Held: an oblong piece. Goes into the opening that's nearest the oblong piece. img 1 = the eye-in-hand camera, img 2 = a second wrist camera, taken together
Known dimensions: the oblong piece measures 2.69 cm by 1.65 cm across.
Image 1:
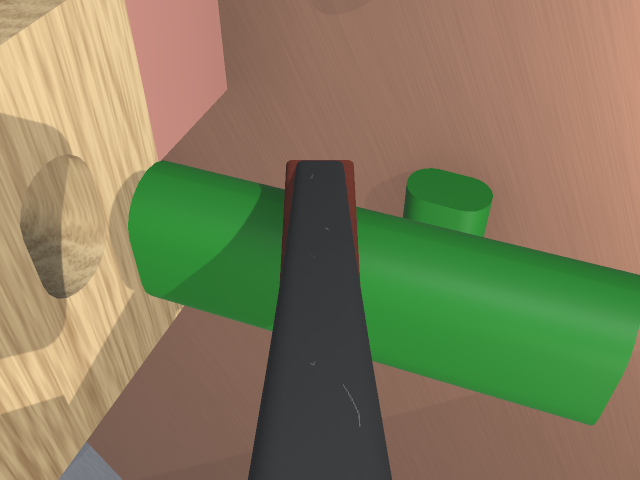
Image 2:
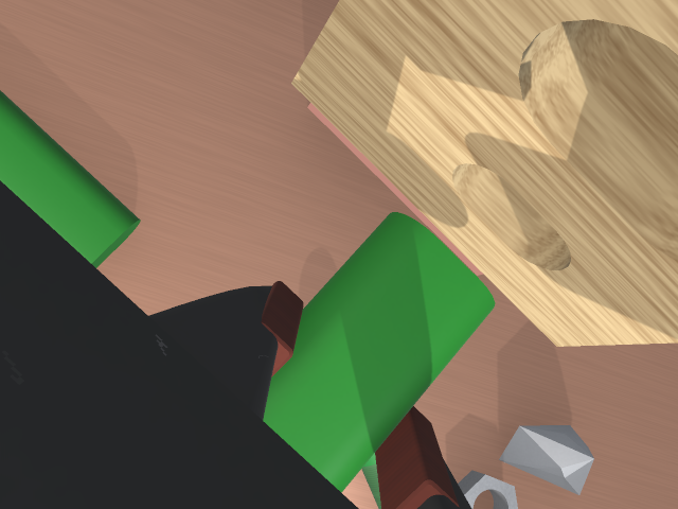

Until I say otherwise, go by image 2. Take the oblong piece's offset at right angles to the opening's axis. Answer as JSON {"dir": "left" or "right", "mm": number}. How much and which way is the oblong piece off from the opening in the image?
{"dir": "left", "mm": 4.8}

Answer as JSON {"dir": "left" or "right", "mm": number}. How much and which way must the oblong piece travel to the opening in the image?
{"dir": "right", "mm": 4.8}

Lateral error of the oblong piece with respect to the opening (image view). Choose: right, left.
Left

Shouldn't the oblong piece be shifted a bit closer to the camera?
Yes

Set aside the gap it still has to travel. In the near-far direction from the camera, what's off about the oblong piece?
It's too far from the camera.

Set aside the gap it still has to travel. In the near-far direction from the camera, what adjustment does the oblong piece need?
Move it nearer the camera.

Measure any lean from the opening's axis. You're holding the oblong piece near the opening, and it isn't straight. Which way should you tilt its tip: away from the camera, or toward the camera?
away

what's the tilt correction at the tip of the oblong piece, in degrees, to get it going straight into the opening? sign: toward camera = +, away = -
-3°

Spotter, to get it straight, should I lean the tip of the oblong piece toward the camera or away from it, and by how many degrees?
Away from the camera, 3°
